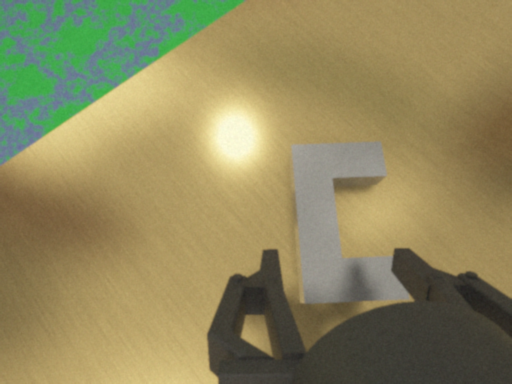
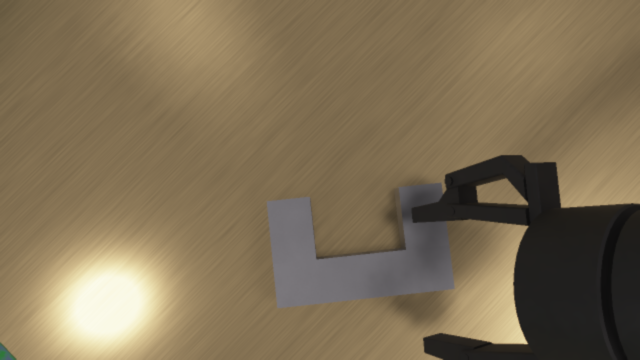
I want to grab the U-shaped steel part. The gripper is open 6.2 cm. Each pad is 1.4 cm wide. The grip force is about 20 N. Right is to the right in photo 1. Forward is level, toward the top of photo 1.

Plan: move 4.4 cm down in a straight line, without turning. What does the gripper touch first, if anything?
The U-shaped steel part
